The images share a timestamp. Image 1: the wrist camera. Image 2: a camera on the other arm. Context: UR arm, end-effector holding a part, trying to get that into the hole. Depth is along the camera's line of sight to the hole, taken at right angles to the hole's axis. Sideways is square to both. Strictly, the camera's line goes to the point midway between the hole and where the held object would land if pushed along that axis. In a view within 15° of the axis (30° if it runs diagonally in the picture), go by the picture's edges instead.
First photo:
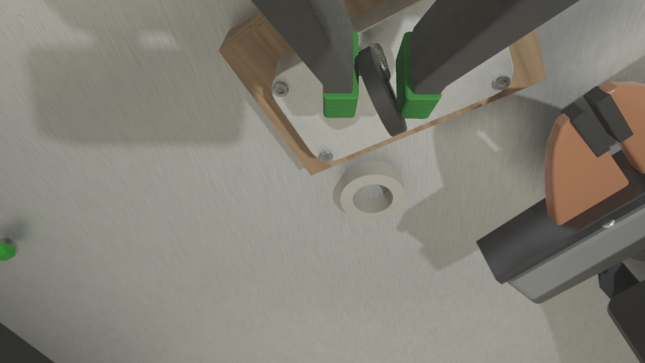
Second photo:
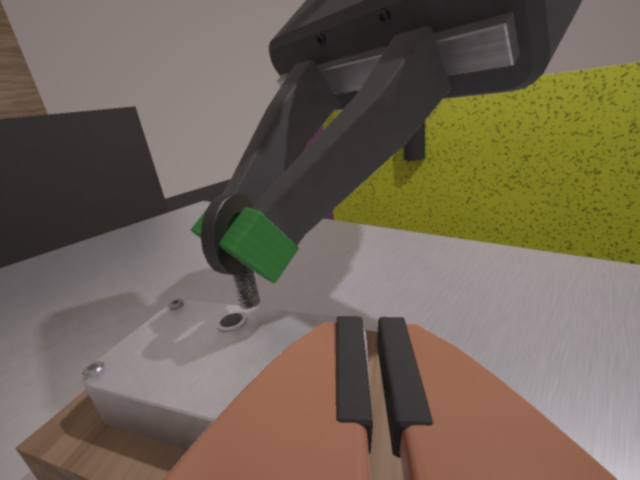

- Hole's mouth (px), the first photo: (360, 65)
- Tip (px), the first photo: (372, 52)
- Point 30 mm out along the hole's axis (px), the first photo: (365, 106)
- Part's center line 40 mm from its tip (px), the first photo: (387, 111)
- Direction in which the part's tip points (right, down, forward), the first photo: [-0.01, -0.66, 0.75]
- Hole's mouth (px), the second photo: (231, 319)
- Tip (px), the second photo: (250, 303)
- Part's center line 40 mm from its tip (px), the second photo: (226, 203)
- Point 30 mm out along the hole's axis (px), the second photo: (211, 248)
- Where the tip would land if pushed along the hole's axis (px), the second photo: (252, 314)
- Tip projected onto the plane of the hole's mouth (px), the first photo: (371, 46)

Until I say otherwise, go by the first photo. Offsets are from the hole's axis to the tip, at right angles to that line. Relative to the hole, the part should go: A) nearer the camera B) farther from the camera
B

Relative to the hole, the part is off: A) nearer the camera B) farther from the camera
A

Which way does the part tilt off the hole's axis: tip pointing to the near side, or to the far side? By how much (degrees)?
Near side, 0.4°

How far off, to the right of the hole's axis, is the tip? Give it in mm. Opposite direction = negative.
5

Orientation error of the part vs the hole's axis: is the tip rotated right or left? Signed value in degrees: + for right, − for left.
-1.8

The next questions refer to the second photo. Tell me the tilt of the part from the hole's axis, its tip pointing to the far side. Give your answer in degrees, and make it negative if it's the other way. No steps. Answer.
1.7

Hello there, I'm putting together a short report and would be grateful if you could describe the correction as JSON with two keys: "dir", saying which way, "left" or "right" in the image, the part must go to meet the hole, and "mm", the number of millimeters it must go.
{"dir": "left", "mm": 8}
